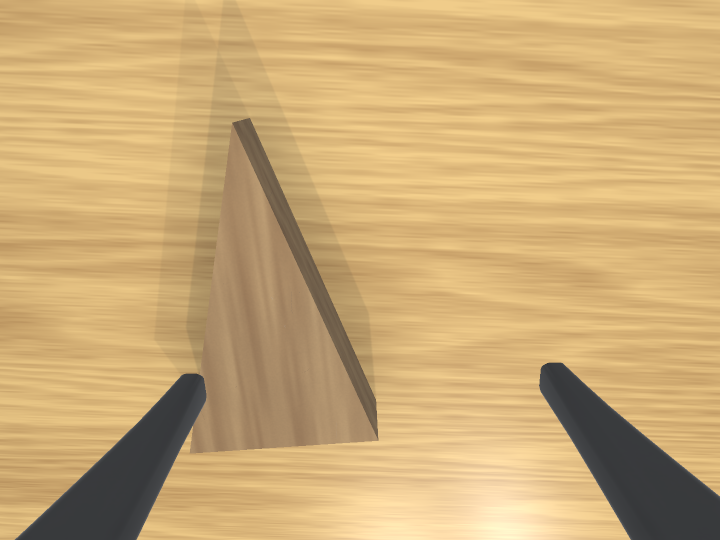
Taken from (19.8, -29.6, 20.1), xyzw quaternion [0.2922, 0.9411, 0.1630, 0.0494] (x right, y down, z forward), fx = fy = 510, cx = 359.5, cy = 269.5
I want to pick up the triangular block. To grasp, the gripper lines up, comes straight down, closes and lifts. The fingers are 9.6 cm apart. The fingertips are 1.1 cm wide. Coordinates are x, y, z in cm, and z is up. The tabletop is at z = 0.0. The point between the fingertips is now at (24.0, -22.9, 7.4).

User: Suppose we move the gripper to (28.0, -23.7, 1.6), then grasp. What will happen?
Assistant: It's held firmly, and lifts cleanly.
